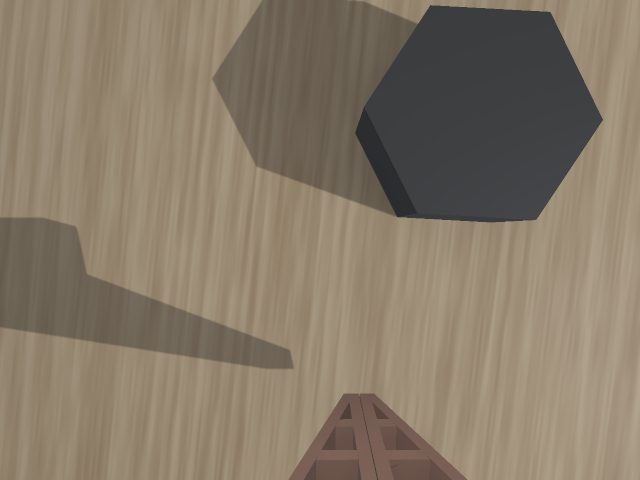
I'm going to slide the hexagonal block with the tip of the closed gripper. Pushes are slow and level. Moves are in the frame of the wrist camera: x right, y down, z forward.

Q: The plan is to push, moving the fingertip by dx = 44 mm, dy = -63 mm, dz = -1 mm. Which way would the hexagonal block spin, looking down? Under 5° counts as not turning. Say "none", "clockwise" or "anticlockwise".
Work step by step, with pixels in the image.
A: The push goes from (358, 402) to (525, 168).
In the image, it goes mostly up.
The center of mass is at (464, 127).
The push's line passes right of the center of mass.
Pushing up, right of the center of mass, turns it counterclockwise.
Answer: anticlockwise
